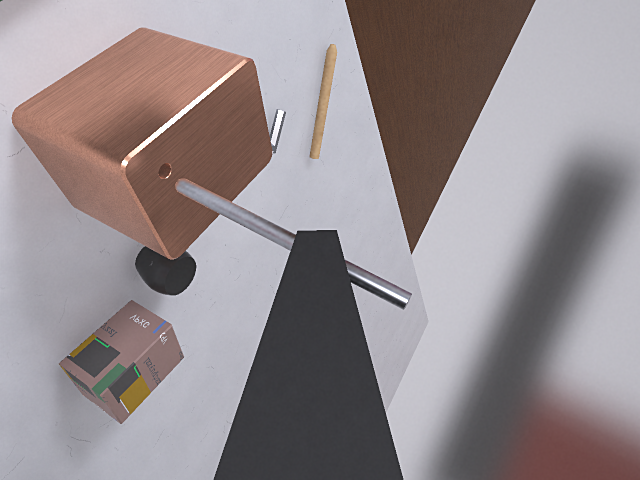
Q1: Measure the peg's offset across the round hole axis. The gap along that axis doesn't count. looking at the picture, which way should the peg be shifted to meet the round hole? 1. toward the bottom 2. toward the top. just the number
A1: 2

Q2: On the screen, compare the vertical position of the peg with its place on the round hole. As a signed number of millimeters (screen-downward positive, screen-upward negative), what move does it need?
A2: -1.7 mm

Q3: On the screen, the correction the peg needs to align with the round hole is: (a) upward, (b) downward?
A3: (a) upward

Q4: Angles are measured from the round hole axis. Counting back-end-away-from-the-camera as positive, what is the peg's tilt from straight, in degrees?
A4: 5 degrees

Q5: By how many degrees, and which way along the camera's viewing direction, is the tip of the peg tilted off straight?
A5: 5° toward the camera

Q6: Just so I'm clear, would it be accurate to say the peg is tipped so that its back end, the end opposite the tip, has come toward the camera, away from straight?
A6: No

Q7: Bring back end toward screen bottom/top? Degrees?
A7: Toward screen top, 2°

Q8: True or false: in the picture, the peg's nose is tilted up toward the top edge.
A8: True

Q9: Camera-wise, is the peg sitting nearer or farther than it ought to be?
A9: nearer

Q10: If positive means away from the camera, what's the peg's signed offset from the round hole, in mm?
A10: -1.2 mm

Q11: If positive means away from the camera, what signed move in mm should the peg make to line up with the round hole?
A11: +1.2 mm
